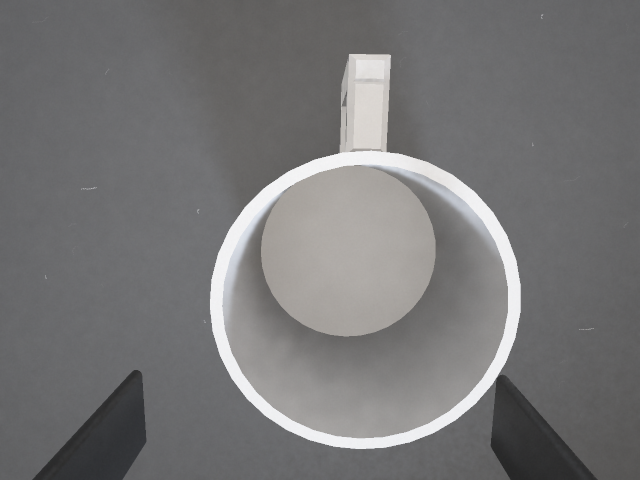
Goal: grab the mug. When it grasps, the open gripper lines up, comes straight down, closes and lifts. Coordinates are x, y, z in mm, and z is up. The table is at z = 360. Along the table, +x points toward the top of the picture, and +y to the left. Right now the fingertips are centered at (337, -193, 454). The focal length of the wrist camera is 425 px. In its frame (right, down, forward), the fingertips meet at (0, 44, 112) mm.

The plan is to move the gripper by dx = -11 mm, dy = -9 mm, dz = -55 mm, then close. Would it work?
No
